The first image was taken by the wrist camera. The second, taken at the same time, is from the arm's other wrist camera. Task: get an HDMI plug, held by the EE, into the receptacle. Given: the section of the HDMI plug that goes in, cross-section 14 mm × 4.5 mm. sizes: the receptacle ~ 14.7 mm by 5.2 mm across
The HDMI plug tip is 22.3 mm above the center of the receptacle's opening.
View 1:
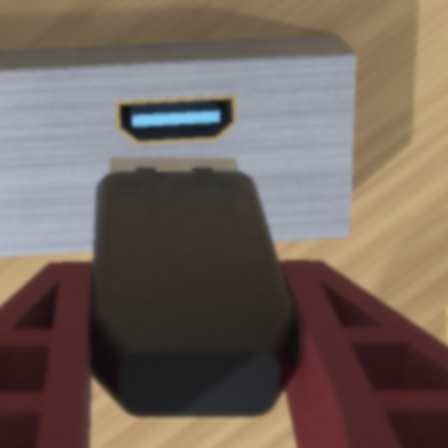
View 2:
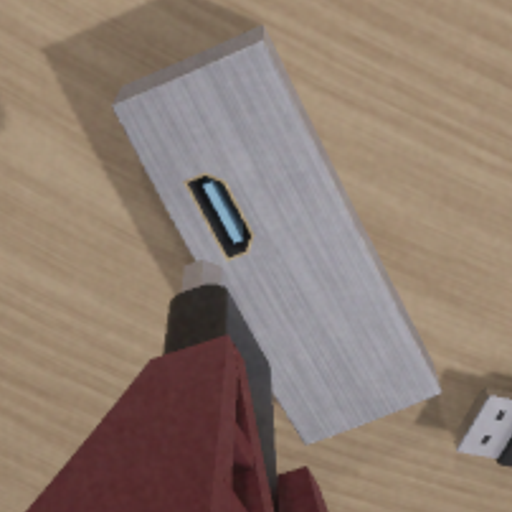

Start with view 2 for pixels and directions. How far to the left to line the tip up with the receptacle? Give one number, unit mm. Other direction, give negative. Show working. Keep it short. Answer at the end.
Tip at (222, 299), receptacle at (222, 215)
Gap along the axis ≈ 22.3 mm
Pushed straight in, it lands at (228, 229)
Its miss has a component of 7.7 px to the right
Scale that way ≈ 6.45 px/mm
Offset = 7.7 / 6.45 = 1.2 mm
=> 1.2
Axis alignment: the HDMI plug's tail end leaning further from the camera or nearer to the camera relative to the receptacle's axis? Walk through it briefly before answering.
If it were straight, the HDMI plug would be seen about 30° from end-on
It's seen about 33° from end-on
Its tail end leans 33 - 30 = 3° further from the camera, so its tip points nearer to the camera
=> Further
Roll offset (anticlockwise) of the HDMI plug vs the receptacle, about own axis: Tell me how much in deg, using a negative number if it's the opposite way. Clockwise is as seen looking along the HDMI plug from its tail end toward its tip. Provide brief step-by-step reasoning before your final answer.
Across its tip, its midline runs from (206, 304) to (237, 294)
Matched to the receptacle, that would run from (206, 305) to (237, 293)
So it's rolled about 2° clockwise
=> -2
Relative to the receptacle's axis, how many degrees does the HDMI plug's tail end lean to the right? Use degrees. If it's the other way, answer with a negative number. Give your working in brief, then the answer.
Tip at (222, 299)
10 mm back along its center line: (220, 341)
If it were straight, that would be at (218, 338)
The difference has a component of 2.9 px to the right
At about 8.16 px/mm, that's 2.9 / 8.16 = 0.4 mm
Its tail end leans asin(0.4 / 10) = 2° that way, so its tip points to the left
=> 2
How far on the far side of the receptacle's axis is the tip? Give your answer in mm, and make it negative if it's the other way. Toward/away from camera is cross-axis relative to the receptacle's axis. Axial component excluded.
2.5
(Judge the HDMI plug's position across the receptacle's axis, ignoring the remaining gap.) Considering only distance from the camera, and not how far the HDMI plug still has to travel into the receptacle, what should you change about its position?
Move it closer to the camera
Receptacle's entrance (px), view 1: (176, 120)
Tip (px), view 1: (172, 176)
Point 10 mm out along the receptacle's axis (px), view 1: (184, 143)
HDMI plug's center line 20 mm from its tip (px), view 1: (180, 244)
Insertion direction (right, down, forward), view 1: [-0.06, -0.35, 0.94]
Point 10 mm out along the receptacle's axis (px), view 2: (219, 243)
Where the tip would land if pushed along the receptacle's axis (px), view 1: (155, 119)
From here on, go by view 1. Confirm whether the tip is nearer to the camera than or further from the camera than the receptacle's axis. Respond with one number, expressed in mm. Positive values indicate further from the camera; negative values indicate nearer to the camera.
-1.0
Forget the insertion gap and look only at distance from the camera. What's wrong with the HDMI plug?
Too close to the camera.
